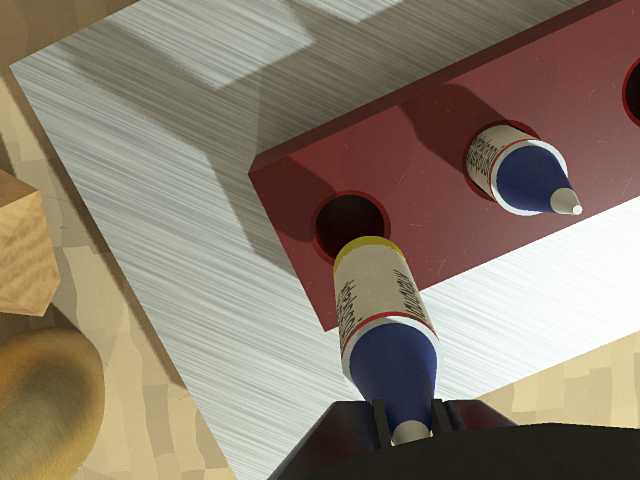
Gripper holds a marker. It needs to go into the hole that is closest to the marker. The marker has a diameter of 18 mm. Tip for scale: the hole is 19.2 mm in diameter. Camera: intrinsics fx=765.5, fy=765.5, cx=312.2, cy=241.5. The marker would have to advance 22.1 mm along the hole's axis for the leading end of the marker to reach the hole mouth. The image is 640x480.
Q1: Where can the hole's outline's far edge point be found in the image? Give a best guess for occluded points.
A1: (357,263)
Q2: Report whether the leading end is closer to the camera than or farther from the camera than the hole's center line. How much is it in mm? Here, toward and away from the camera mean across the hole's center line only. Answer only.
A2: farther, 5.2 mm
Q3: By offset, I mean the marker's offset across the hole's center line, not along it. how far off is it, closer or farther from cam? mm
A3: farther, 5.2 mm
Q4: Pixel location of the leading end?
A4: (369,270)
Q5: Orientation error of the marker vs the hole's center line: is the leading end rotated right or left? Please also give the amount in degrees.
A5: 0°
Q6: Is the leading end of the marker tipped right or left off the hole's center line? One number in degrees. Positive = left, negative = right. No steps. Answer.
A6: 0
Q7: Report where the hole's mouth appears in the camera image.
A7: (350,230)
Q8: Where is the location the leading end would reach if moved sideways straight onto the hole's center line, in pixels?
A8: (354,252)
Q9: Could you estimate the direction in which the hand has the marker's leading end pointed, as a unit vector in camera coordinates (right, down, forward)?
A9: [0.00, -0.26, 0.96]
